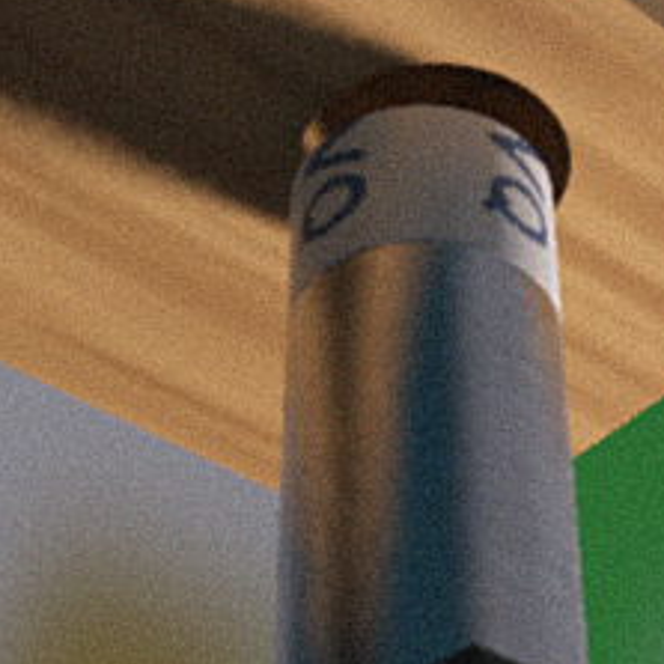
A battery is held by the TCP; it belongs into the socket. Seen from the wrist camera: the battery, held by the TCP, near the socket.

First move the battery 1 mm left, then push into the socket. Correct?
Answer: Not yet. That move goes the wrong way. Move the battery 1 mm right. Then slide it straight in.
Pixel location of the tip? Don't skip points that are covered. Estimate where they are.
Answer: (420, 201)
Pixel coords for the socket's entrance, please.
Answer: (434, 170)
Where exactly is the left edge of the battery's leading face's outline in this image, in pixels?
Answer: (291, 204)
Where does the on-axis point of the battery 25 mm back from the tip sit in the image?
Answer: (428, 577)
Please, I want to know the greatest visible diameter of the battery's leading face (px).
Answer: 259 px
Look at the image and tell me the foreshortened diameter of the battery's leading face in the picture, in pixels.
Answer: 188 px
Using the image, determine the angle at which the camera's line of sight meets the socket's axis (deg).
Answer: 43°
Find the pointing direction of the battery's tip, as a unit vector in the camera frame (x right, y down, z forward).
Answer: [0.00, -0.82, 0.57]
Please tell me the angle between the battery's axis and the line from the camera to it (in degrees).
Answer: 44°
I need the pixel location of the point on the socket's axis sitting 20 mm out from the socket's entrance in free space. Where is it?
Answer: (442, 455)
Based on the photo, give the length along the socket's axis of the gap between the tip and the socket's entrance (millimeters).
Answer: 2 mm
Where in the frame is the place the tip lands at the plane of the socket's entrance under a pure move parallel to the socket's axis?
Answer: (420, 176)
